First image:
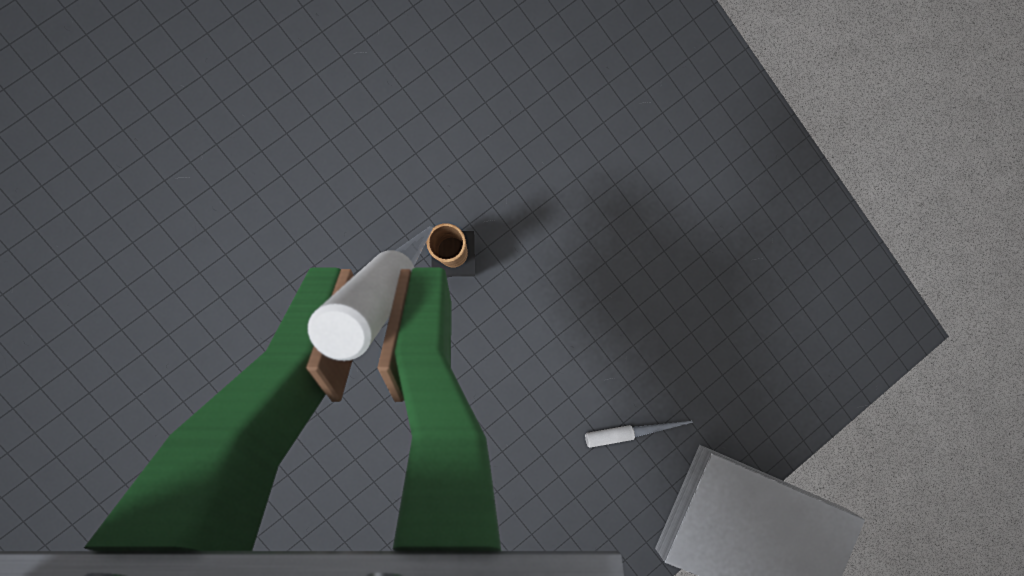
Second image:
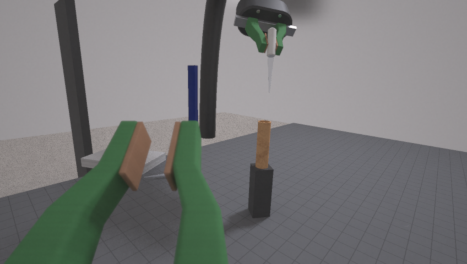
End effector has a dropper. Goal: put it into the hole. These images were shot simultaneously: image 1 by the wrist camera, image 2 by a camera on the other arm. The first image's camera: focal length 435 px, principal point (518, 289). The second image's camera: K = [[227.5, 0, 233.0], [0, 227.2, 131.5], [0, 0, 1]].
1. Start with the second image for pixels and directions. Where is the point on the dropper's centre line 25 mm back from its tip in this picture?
(269, 74)
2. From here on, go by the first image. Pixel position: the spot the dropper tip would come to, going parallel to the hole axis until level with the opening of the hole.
(439, 239)
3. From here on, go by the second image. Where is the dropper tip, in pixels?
(269, 92)
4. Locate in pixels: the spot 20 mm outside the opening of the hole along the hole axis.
(265, 107)
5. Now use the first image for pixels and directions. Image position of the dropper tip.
(430, 228)
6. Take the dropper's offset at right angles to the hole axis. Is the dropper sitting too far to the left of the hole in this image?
Yes
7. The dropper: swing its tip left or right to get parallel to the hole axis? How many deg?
Left, 5.5 deg
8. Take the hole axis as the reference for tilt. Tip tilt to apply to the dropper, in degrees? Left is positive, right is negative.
+5.5°
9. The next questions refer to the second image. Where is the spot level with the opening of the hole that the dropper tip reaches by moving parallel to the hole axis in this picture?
(267, 121)
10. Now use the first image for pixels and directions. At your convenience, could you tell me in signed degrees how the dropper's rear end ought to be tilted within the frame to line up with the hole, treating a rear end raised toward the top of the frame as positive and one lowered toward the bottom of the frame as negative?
+19.8°
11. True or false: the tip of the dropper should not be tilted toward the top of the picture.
True
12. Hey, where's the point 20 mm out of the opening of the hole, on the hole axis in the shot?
(443, 238)
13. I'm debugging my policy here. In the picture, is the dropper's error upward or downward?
Upward
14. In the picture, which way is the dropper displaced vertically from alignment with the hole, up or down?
Up
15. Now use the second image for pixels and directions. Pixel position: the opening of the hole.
(264, 121)
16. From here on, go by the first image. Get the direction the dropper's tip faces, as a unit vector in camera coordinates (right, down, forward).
[0.00, -0.35, 0.94]
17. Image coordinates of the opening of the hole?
(446, 242)
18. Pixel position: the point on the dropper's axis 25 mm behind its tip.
(416, 244)
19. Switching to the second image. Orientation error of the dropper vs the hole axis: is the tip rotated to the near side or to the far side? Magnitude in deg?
Near side, 20.6 deg
